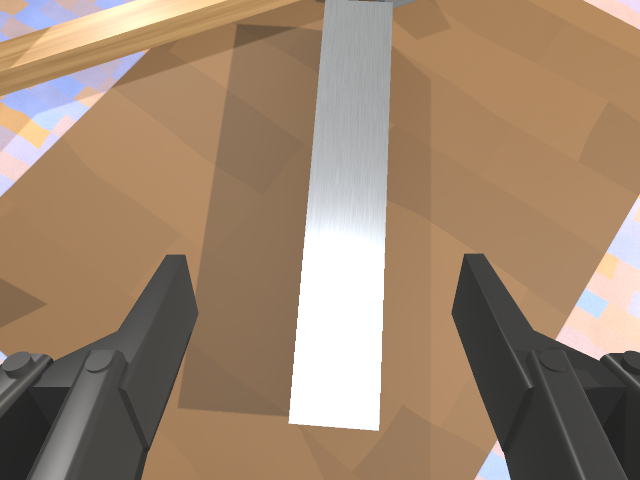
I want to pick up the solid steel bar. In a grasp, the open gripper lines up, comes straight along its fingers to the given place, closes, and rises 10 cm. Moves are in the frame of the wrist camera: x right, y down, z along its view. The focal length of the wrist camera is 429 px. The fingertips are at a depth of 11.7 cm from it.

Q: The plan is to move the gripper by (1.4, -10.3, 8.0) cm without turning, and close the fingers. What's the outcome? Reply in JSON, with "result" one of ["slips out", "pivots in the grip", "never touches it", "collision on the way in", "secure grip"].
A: {"result": "never touches it"}

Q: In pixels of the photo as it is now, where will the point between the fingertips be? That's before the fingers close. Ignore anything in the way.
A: (352, 42)

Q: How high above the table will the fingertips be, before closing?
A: 4.7 cm

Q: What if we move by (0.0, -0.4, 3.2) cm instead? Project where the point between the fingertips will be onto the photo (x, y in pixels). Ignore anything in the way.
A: (323, 265)

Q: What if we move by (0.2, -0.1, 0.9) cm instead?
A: (330, 280)
